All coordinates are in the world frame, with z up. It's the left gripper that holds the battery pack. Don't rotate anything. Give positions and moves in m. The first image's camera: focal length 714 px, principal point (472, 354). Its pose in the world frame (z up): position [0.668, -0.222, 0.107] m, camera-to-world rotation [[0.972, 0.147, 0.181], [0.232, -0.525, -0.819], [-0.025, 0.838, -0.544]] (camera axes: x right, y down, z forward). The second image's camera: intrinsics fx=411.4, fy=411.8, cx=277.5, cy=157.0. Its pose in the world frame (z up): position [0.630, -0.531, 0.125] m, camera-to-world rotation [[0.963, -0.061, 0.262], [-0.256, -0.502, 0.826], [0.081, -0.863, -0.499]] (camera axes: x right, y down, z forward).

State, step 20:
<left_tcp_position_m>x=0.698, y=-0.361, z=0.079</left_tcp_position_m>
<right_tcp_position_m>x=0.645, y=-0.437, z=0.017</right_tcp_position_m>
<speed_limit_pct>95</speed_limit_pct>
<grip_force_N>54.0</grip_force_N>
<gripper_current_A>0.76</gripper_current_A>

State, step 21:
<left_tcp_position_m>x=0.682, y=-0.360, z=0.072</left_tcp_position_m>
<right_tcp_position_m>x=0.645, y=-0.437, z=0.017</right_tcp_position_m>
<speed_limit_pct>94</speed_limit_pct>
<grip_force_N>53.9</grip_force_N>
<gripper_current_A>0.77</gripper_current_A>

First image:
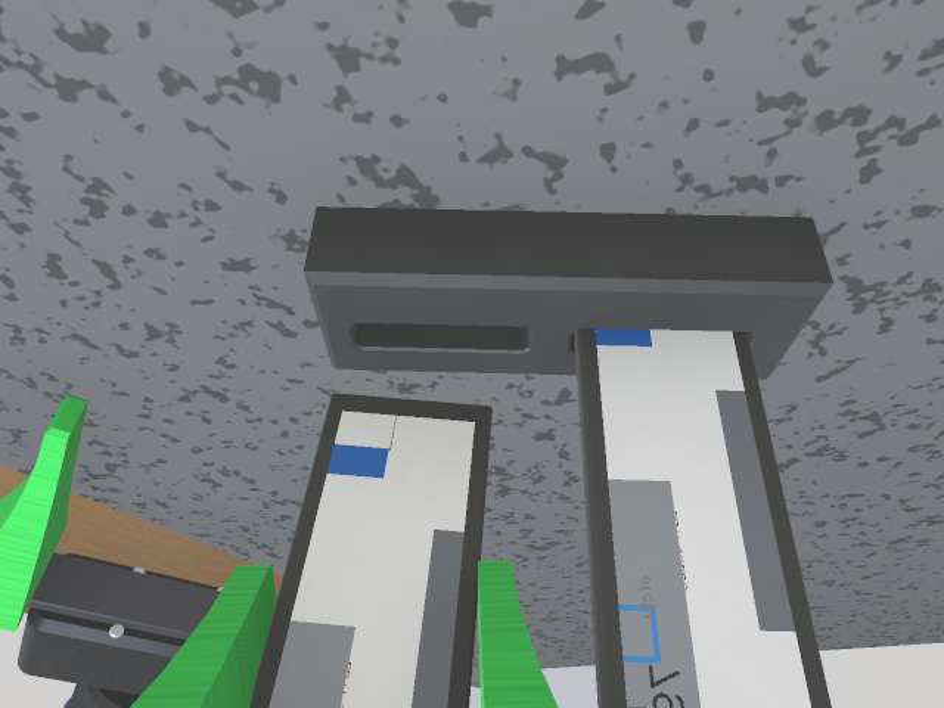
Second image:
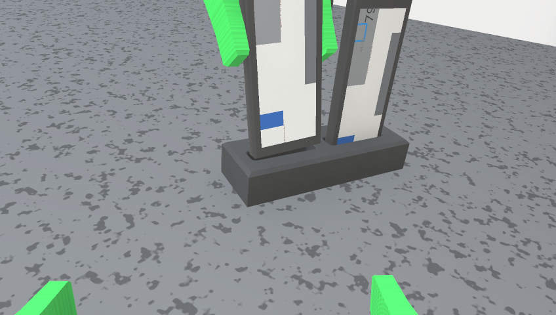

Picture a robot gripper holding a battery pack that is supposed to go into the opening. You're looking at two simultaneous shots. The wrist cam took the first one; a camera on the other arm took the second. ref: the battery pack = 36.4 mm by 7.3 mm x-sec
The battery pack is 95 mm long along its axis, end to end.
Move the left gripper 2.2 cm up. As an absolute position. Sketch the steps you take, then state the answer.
Now at x=0.682, y=-0.360, z=0.072
Move by x=0.000, y=0.000, z=0.022
x: 0.682 + 0.000 = 0.682
y: -0.360 + 0.000 = -0.360
z: 0.072 + 0.022 = 0.094
Answer: x=0.682, y=-0.360, z=0.094
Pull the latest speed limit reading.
94%
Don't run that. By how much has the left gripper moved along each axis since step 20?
x=-0.016, y=0.001, z=-0.007
